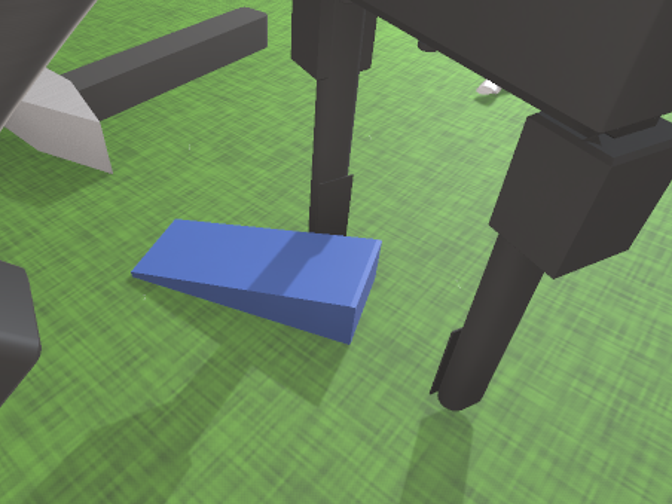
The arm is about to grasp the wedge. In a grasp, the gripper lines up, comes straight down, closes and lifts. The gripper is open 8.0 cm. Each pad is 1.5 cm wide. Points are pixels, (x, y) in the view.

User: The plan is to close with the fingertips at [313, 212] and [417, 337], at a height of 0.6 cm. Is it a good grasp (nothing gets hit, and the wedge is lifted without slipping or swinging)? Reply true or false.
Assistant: false
